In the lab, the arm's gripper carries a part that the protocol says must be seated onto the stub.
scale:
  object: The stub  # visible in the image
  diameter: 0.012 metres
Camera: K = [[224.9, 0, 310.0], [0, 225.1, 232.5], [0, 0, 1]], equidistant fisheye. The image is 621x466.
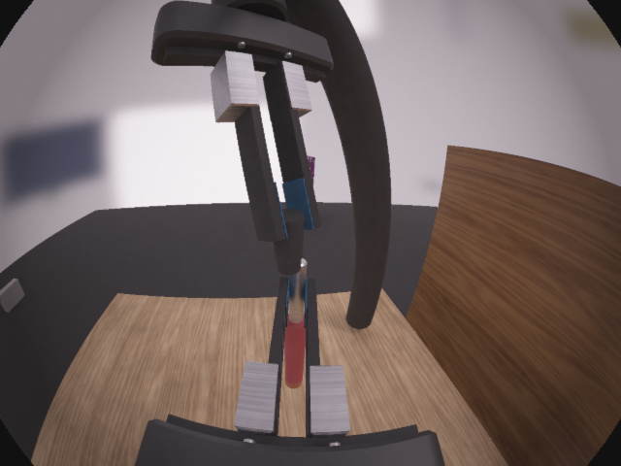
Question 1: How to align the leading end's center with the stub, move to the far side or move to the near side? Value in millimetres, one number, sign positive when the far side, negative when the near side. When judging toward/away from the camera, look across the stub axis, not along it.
12
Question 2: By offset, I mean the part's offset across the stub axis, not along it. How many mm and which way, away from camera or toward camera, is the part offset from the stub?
12 mm toward the camera.
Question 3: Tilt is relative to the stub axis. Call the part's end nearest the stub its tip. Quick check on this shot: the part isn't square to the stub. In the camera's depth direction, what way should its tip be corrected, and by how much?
Toward the camera, 8.9°
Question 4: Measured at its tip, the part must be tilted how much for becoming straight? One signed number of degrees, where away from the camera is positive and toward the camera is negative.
-8.9°
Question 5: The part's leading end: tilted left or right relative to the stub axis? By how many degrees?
2.0° right
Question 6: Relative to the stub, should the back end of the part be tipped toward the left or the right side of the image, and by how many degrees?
Toward the right side, 2.0 degrees
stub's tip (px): (298, 260)
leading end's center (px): (288, 267)
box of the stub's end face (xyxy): [291, 257, 305, 264]
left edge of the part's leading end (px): (276, 267)
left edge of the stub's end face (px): (291, 260)
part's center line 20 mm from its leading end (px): (288, 242)
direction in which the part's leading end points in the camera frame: [-0.04, 0.86, 0.51]
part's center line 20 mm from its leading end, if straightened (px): (289, 239)
